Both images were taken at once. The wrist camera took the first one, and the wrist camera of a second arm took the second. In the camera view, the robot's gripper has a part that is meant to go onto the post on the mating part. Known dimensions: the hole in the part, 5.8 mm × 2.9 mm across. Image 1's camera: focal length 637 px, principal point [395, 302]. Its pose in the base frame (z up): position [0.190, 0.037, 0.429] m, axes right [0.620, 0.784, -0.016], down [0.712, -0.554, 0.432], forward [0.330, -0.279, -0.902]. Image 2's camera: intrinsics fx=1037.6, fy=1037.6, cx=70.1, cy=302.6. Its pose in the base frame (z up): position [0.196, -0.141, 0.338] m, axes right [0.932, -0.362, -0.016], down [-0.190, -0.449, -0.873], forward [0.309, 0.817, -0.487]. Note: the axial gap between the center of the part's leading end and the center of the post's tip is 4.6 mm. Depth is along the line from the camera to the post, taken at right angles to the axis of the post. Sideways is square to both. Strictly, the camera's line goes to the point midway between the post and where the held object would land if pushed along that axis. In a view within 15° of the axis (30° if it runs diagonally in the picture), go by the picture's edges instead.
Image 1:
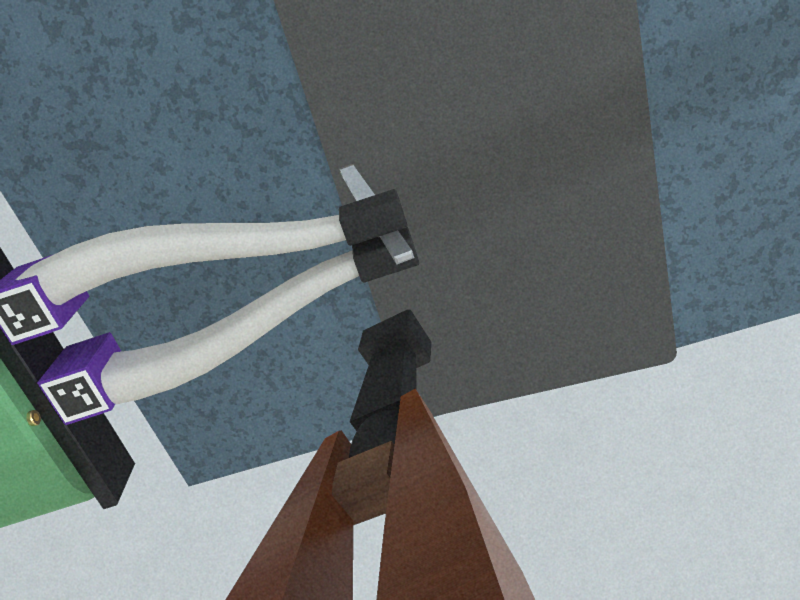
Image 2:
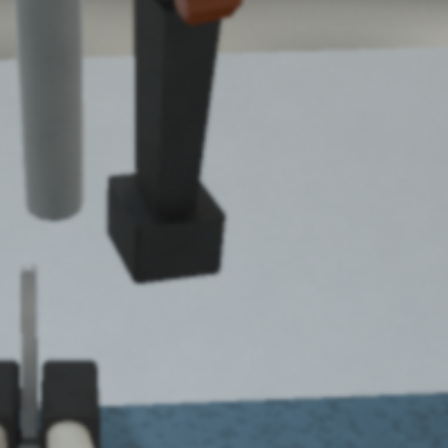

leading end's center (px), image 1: [397, 337]
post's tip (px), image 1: [404, 258]
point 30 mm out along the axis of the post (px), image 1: [431, 298]
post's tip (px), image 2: [28, 266]
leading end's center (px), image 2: [161, 252]
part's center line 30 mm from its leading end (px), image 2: [173, 55]
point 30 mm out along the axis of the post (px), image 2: [26, 70]
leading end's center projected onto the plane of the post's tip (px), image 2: [160, 282]
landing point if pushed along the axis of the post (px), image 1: [394, 330]
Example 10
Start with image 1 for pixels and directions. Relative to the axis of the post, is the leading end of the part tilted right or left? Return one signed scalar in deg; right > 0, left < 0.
17
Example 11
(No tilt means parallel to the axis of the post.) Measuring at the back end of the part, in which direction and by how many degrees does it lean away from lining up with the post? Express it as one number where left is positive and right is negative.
+17°
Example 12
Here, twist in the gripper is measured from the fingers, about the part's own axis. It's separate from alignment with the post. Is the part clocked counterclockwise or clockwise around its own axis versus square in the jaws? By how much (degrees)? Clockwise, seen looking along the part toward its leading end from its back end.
clockwise, 1 deg
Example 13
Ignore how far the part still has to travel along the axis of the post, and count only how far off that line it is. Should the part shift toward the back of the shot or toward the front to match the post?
Toward the front
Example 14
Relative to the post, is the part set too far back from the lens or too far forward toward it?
Too far back from the lens, 18.3 mm.
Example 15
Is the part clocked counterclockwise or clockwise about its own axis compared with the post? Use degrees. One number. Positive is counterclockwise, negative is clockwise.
13
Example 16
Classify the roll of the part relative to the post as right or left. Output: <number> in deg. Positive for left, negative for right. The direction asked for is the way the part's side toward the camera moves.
13
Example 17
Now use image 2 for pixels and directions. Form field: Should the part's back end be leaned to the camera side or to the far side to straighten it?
The back end should be leaned 17° to the far side.
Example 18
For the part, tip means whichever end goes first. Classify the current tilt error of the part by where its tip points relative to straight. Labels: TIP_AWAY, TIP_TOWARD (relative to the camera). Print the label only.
TIP_AWAY
